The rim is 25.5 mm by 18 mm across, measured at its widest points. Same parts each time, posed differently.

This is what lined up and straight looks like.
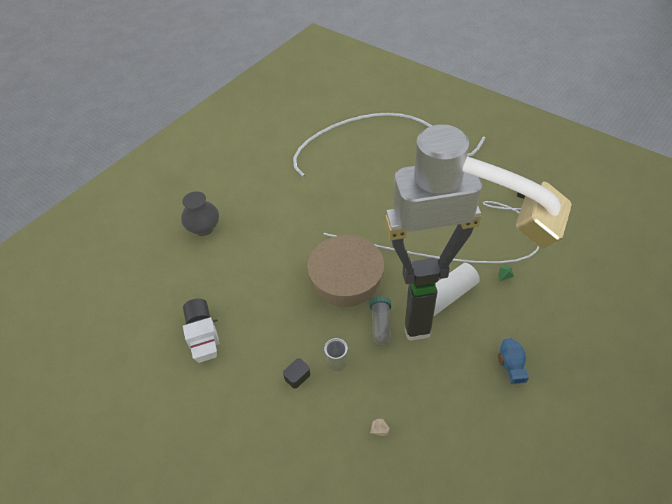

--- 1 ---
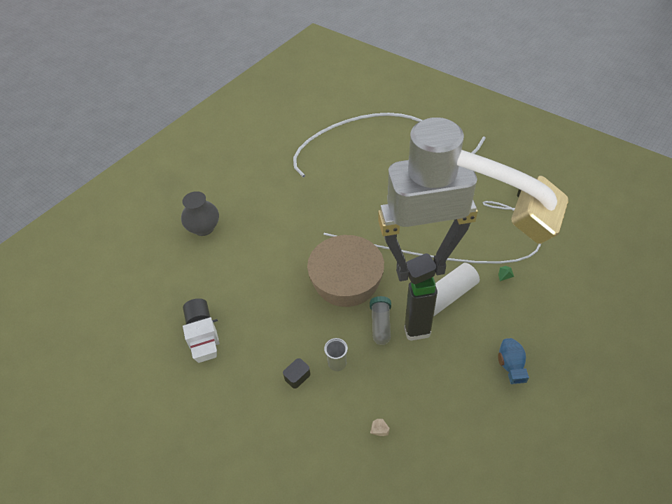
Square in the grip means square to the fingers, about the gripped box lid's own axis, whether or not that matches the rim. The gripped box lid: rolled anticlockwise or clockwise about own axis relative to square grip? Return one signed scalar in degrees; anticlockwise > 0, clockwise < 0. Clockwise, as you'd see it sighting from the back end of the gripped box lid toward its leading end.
13
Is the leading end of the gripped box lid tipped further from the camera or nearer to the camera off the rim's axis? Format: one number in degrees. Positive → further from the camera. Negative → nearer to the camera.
10
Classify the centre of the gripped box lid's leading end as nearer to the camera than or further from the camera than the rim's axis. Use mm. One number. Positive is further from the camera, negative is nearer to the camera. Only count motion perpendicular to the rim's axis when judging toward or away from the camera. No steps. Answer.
-2.6
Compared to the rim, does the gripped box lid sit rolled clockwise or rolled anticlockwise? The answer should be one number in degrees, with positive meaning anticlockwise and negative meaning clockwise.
13
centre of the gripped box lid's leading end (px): [420, 272]
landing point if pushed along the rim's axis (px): [419, 283]
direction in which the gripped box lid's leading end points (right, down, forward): [0.11, 0.47, 0.87]
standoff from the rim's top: 21.0 mm

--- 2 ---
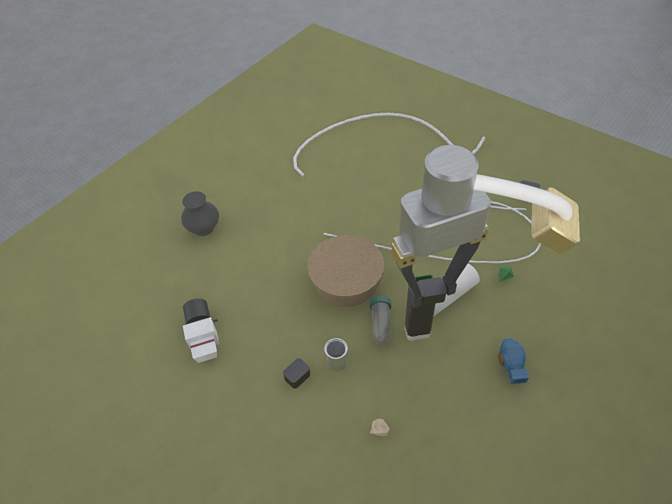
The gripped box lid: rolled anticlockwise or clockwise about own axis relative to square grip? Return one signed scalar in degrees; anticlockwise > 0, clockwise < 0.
-12
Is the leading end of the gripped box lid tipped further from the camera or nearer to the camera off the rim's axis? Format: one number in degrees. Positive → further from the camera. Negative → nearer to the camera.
0
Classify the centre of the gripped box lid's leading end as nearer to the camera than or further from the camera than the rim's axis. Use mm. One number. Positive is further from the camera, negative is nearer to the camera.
-24.6
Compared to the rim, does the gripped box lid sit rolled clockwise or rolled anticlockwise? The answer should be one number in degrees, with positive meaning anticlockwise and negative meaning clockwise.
0
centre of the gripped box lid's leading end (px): [430, 295]
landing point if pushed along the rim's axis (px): [429, 300]
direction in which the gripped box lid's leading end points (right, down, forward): [0.05, 0.62, 0.78]
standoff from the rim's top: 8.9 mm

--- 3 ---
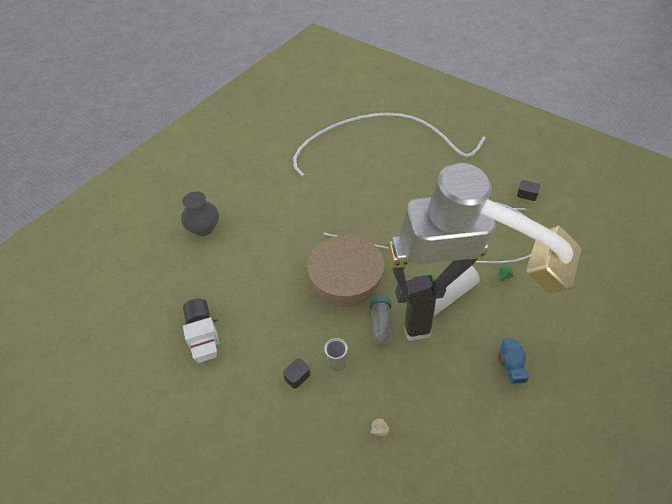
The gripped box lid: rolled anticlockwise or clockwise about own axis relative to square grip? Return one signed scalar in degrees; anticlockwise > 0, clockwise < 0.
-2
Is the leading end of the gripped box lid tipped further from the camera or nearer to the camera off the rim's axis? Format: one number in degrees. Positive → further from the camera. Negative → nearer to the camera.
-11
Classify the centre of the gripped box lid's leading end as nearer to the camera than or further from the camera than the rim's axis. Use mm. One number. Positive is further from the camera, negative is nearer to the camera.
-24.0
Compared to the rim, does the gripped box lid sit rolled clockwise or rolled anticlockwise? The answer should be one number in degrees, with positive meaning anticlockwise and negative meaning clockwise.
2
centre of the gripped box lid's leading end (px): [420, 295]
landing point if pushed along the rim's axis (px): [420, 298]
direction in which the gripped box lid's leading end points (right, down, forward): [0.28, 0.76, 0.59]
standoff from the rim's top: 5.3 mm

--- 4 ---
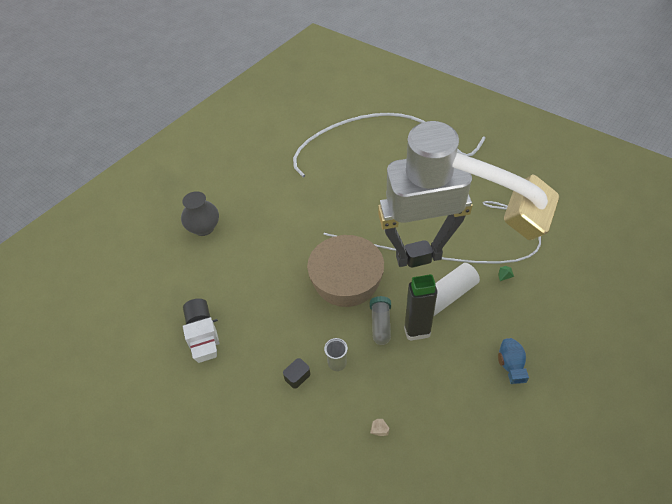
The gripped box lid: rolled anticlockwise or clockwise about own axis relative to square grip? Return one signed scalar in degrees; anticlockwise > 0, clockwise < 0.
8
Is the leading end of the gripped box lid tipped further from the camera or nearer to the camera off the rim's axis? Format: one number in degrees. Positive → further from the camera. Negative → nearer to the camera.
-7
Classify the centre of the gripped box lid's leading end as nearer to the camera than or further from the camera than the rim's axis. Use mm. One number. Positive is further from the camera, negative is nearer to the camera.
27.5
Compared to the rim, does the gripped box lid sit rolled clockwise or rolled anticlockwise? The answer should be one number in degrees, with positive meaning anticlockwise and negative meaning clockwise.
8
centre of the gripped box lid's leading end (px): [417, 259]
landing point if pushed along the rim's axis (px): [417, 262]
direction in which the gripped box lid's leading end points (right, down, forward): [0.04, 0.71, 0.71]
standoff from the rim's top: 6.1 mm

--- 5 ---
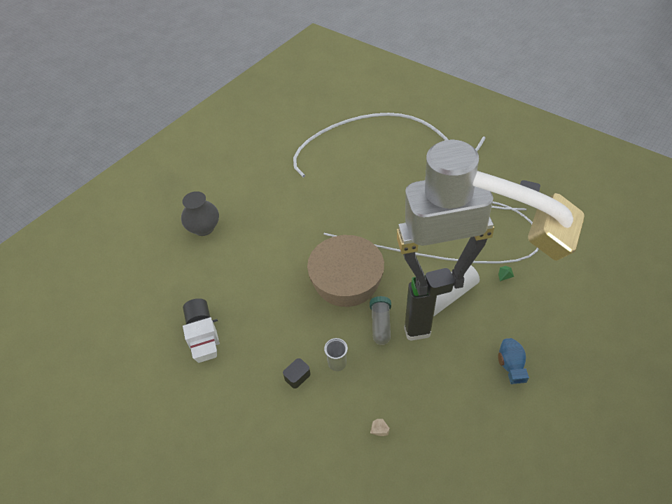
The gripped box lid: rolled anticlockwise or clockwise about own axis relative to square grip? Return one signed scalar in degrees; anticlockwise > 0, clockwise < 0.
8
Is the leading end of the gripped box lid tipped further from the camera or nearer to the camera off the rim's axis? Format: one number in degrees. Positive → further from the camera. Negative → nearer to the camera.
-1
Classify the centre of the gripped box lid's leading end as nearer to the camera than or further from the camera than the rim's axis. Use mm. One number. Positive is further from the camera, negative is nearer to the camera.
-5.0
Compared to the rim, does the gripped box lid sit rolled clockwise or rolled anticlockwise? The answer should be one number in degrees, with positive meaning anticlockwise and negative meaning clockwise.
8
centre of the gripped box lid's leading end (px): [437, 286]
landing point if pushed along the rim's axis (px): [437, 287]
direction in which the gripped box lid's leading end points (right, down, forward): [-0.02, 0.63, 0.78]
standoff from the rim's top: 1.2 mm
